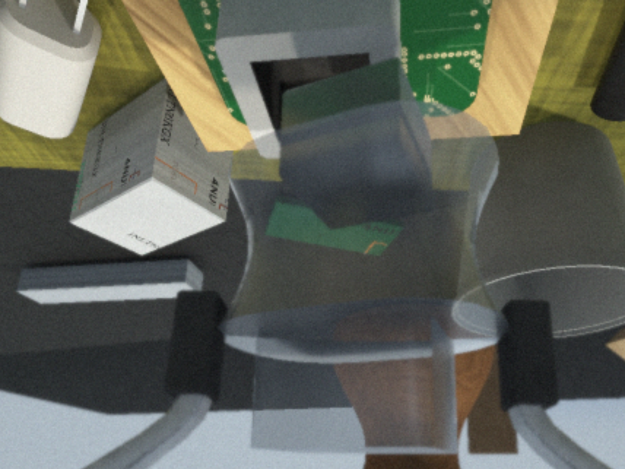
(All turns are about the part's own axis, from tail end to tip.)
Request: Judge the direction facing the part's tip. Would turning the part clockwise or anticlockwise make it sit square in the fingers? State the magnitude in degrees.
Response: Anticlockwise, 23°
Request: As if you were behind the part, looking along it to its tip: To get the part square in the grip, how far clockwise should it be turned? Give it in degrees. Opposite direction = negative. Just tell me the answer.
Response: 23
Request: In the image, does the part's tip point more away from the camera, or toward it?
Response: Away
